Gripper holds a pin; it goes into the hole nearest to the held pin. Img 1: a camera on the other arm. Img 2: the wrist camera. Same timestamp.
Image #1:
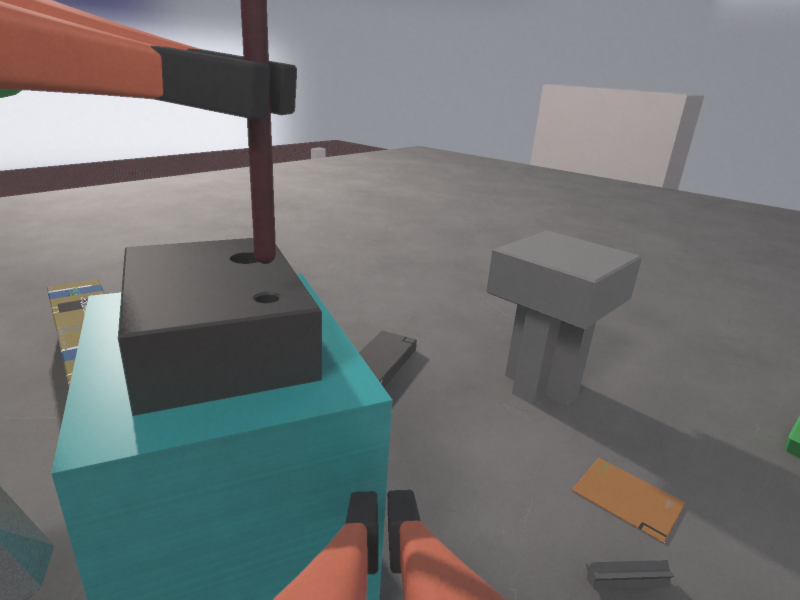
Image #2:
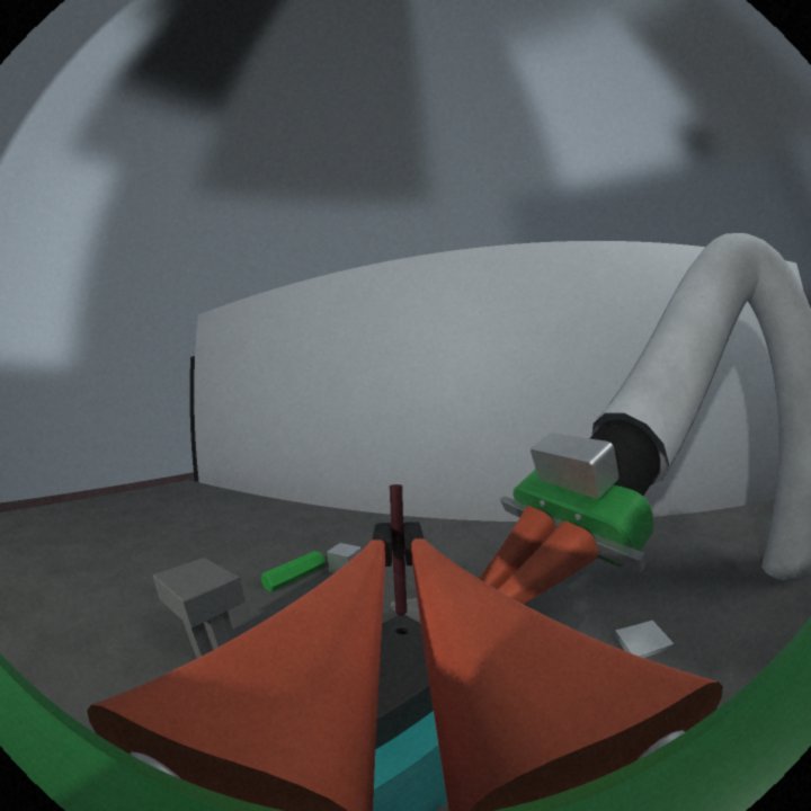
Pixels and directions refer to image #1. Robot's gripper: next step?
It's lined up and straight, so slide it straight in.

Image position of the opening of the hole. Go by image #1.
[267, 297]

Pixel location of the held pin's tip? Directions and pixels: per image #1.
[265, 263]

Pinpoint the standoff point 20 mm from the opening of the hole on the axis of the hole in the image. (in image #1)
[263, 219]

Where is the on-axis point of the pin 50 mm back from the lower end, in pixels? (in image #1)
[255, 33]

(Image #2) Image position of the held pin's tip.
[401, 614]

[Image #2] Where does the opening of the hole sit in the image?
[402, 630]

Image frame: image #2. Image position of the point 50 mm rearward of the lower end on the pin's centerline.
[396, 513]

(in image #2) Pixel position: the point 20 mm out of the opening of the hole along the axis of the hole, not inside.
[400, 595]

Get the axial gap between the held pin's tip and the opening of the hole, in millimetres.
9 mm

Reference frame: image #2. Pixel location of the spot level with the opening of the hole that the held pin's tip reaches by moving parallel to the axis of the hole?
[402, 630]

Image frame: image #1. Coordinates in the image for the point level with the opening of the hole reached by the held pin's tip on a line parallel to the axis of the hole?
[267, 297]
